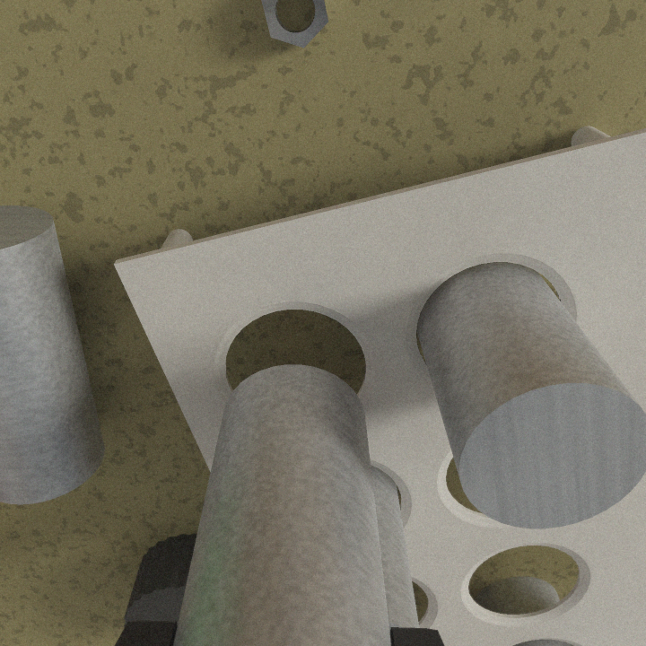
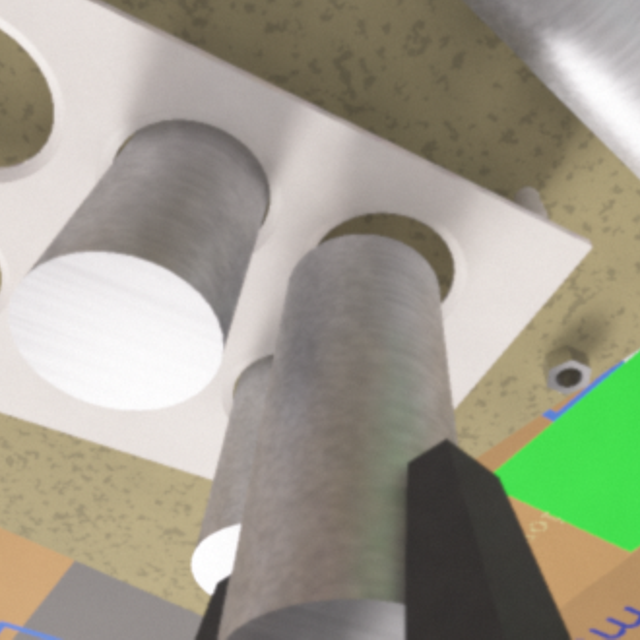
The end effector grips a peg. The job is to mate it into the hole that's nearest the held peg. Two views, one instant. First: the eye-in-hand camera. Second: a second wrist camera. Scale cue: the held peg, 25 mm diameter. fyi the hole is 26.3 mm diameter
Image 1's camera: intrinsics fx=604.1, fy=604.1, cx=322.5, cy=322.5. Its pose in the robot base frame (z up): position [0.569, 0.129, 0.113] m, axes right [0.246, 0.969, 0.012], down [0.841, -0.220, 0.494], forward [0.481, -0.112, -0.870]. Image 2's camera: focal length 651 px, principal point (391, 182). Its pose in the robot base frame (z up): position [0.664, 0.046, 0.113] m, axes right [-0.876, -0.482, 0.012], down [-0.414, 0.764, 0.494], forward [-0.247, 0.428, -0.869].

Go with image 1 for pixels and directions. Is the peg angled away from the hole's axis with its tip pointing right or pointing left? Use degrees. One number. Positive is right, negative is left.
0.1
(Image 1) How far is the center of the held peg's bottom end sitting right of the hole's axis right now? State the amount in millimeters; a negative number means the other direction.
0.2
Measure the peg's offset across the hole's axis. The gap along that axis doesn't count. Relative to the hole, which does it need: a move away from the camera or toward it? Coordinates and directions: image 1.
toward
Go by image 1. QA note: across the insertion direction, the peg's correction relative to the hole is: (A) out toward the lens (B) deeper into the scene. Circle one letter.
A
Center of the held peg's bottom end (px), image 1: (294, 424)
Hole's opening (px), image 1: (295, 374)
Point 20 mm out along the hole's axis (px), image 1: (292, 446)
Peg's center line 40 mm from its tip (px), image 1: (283, 639)
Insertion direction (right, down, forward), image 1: [-0.01, -0.49, 0.87]
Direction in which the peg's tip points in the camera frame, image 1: [-0.01, -0.49, 0.87]
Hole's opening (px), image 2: (382, 277)
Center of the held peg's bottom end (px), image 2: (363, 297)
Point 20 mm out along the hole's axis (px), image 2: (382, 359)
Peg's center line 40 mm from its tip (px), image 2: (354, 532)
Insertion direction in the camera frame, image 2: [-0.01, -0.49, 0.87]
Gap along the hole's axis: 9.1 mm
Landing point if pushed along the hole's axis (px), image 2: (364, 264)
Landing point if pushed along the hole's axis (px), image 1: (295, 393)
